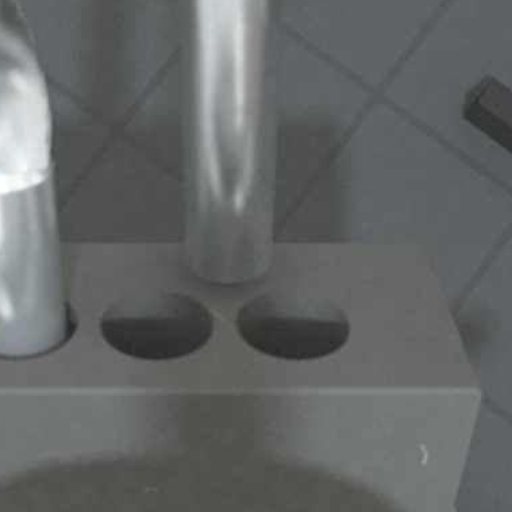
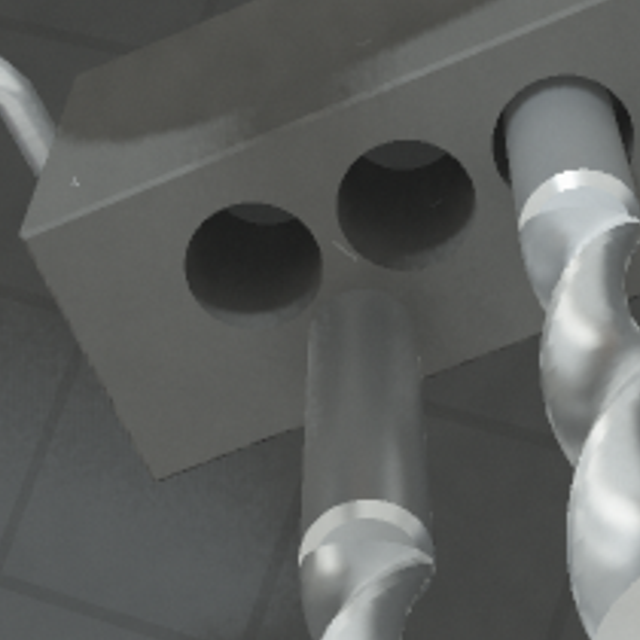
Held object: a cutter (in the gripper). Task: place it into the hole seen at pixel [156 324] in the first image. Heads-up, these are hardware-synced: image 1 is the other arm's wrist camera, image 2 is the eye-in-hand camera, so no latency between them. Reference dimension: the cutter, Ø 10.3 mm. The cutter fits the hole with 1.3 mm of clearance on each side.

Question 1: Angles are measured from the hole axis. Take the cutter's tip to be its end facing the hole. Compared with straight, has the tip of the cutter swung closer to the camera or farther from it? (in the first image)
farther
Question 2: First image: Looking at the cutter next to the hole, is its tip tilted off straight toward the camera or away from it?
Its tip is tilted off away from the camera.
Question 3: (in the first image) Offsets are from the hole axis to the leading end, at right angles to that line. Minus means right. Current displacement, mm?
-8.2 mm
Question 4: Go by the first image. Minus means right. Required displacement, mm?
8.2 mm
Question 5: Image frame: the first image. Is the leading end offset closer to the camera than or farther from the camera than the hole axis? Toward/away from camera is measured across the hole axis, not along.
farther
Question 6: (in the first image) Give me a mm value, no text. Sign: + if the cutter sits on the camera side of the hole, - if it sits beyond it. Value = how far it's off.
-10.2
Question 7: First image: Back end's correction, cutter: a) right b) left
a
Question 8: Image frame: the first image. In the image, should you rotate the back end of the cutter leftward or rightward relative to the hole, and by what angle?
Rightward, 2°
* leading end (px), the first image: (228, 263)
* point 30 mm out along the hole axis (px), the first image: (155, 75)
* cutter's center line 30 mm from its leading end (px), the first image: (230, 28)
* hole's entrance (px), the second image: (406, 206)
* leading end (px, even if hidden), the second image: (363, 336)
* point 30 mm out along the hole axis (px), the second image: (410, 344)
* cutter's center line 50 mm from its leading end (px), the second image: (367, 580)
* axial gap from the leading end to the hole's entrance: 1.5 mm
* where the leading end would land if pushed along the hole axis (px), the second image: (363, 329)
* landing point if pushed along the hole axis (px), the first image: (227, 274)
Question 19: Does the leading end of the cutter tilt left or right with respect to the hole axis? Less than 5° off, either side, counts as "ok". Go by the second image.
ok
